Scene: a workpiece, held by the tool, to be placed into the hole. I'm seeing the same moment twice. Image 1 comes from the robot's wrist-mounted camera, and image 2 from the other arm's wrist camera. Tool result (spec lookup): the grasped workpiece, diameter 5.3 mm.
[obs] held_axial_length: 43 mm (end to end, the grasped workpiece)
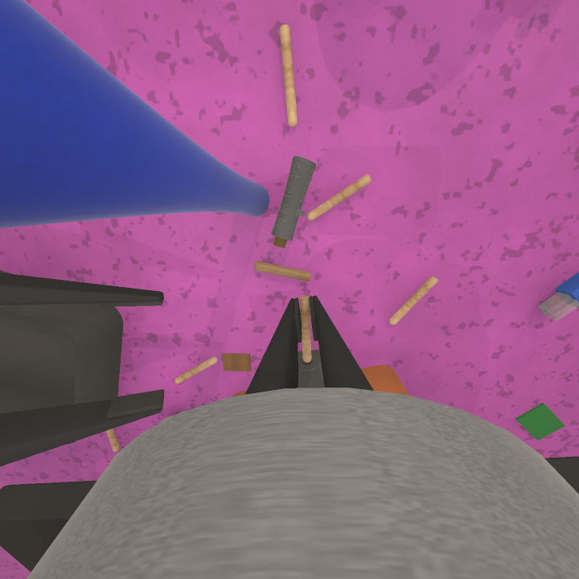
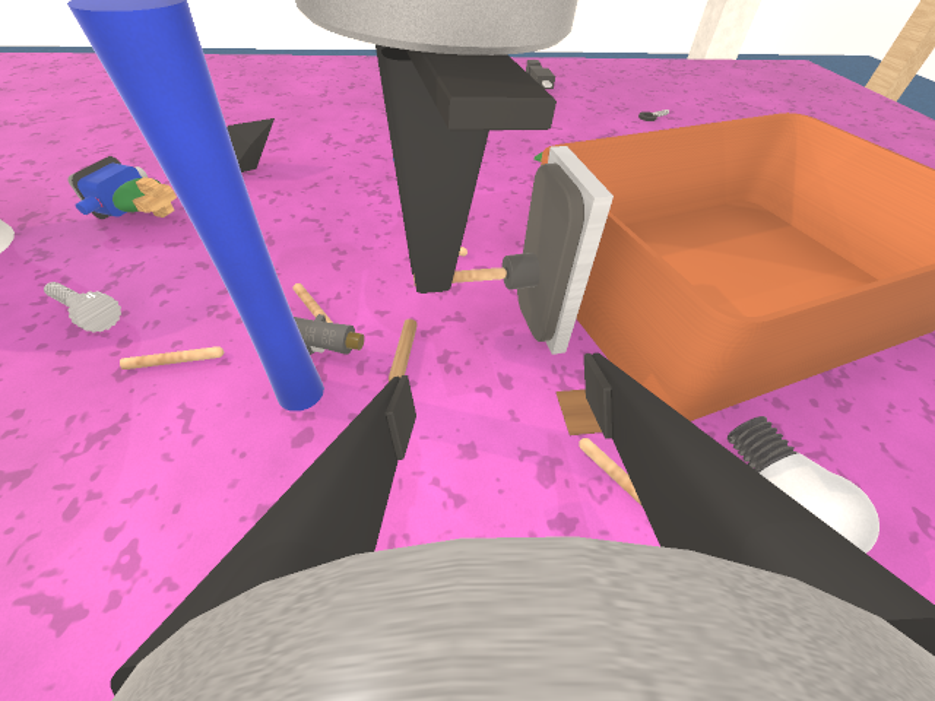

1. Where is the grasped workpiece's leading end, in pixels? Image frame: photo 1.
(307, 361)

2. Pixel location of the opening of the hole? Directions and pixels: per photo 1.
(307, 361)

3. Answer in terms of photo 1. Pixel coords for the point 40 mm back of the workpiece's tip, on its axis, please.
(304, 301)

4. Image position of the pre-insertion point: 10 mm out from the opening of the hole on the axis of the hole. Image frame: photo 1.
(305, 348)

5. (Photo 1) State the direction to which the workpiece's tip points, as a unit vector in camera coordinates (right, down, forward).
[0.06, 0.95, 0.31]

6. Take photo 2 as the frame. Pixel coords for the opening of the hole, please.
(506, 273)

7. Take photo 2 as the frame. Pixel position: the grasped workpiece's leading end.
(506, 273)

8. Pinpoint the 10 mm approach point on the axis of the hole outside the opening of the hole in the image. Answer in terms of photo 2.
(486, 275)

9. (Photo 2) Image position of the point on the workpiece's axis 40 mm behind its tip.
(420, 279)

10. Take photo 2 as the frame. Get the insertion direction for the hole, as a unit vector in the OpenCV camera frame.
[0.97, -0.16, 0.18]

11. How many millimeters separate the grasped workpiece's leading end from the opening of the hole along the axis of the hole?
0 mm

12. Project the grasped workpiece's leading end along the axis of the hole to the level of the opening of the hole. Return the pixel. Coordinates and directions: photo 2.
(506, 273)

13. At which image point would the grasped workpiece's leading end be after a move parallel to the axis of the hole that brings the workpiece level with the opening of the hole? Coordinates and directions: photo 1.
(307, 361)

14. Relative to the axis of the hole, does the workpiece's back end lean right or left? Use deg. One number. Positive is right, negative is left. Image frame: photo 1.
+5

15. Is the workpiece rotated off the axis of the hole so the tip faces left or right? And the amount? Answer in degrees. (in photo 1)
Left, 5 deg

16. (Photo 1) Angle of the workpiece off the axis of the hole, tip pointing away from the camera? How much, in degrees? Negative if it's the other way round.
0

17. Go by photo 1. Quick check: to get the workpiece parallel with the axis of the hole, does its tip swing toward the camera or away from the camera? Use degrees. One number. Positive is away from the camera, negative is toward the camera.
0
